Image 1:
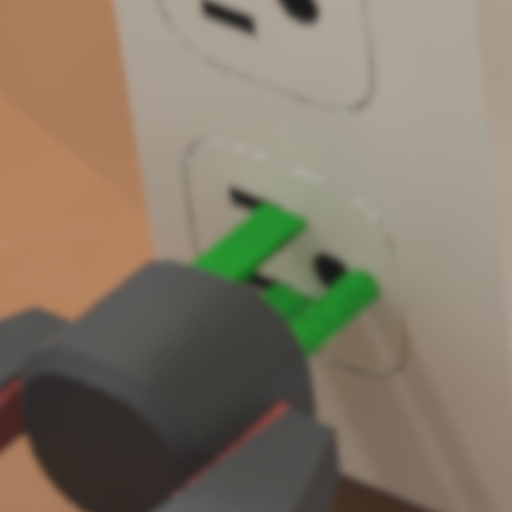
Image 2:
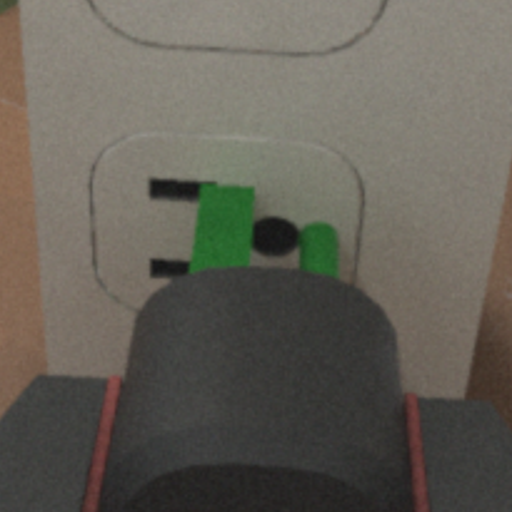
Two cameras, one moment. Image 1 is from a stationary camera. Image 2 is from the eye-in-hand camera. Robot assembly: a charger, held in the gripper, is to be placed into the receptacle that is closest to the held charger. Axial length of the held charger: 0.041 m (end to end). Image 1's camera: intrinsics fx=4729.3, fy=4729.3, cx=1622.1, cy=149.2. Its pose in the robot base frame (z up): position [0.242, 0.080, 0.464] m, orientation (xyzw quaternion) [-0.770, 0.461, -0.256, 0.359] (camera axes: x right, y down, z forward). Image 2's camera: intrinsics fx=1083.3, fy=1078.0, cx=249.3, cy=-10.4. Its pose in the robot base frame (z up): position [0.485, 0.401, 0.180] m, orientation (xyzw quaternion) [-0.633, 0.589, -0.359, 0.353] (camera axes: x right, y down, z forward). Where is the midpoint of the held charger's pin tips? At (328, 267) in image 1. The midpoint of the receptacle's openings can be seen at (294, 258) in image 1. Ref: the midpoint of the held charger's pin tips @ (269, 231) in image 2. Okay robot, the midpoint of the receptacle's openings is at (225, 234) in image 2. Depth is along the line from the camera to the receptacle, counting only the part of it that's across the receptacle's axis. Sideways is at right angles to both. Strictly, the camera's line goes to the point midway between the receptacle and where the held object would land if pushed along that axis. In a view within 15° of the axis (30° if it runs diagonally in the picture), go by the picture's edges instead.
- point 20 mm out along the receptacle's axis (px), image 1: (186, 349)
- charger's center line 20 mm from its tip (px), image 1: (220, 358)
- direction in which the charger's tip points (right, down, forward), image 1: [0.44, -0.53, 0.73]
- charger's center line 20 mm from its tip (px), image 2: (263, 362)
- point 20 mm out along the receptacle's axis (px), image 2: (211, 364)
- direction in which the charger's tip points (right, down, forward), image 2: [0.05, -0.49, 0.87]
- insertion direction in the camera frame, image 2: [0.05, -0.49, 0.87]
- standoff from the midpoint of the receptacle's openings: 0.1 mm
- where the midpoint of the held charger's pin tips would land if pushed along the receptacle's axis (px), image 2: (269, 230)
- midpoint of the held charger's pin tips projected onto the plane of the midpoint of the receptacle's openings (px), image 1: (329, 266)
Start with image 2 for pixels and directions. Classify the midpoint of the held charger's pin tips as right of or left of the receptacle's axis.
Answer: right
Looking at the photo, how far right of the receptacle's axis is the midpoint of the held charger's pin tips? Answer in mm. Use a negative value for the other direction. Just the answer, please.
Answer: +5.3
